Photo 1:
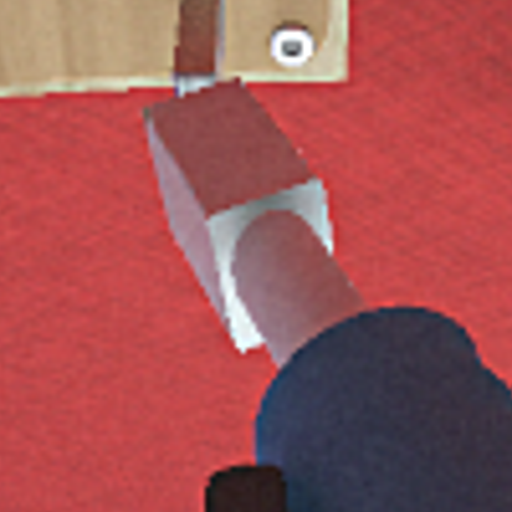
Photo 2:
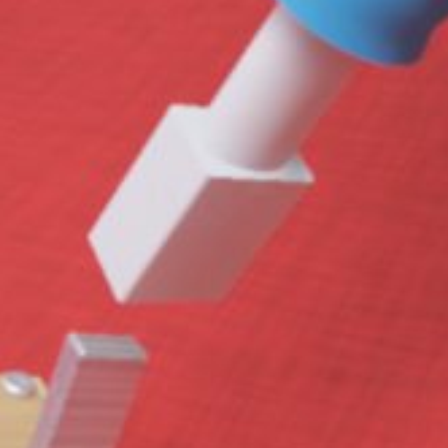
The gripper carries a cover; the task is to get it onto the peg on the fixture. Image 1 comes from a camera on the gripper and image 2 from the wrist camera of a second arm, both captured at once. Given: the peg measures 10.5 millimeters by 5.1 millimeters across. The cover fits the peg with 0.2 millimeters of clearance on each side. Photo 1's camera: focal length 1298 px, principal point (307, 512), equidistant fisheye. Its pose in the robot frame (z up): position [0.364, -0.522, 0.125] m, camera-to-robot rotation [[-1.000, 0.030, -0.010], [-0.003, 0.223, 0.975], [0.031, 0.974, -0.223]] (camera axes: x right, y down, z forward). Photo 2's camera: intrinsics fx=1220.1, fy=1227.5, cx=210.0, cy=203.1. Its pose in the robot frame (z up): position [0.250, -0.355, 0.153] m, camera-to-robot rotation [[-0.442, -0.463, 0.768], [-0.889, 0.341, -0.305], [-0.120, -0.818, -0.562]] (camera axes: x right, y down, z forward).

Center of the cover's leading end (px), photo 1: (204, 154)
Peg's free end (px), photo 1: (195, 112)
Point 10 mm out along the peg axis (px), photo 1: (192, 156)
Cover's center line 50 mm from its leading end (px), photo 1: (389, 442)
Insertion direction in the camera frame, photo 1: [-0.03, -0.74, 0.67]
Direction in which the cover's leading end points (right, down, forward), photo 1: [-0.36, -0.67, 0.65]
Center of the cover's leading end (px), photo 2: (155, 268)
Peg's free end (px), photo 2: (109, 343)
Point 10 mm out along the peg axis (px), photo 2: (132, 279)
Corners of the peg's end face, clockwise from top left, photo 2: (69, 331), (134, 335), (148, 354), (82, 351)
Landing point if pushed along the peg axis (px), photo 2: (125, 350)
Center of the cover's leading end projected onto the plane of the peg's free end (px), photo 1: (208, 98)

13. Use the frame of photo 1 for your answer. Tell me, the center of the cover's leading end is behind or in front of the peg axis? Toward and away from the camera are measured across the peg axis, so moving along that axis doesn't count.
In front

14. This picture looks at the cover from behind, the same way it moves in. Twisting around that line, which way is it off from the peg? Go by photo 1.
Counterclockwise.

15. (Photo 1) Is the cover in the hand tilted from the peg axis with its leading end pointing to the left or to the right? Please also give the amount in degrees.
Left, 19 deg

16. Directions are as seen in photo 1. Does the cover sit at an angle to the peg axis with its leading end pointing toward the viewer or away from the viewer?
Away

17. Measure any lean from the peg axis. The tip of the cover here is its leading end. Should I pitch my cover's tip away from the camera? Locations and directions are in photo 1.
No.

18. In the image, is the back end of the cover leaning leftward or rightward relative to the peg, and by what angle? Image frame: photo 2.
Rightward, 12°

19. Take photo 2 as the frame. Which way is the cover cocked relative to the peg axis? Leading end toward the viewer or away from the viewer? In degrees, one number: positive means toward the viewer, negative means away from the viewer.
-16
